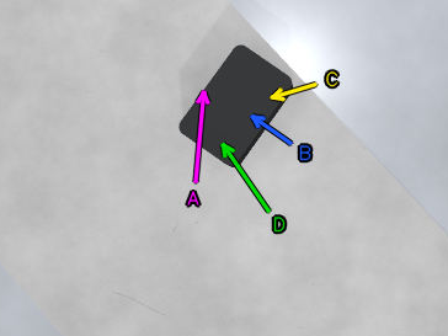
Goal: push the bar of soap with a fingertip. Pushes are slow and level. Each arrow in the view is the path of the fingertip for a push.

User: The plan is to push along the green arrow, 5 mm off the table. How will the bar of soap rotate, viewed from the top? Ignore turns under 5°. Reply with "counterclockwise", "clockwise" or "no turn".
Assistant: clockwise
